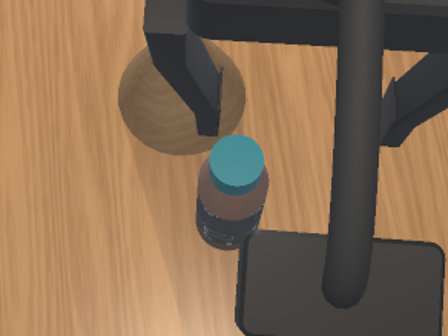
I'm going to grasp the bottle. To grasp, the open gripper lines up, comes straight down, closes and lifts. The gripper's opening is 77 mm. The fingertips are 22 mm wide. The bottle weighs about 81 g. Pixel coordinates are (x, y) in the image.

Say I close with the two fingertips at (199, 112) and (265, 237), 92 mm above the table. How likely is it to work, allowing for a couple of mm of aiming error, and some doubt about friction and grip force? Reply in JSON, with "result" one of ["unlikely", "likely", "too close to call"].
{"result": "likely"}
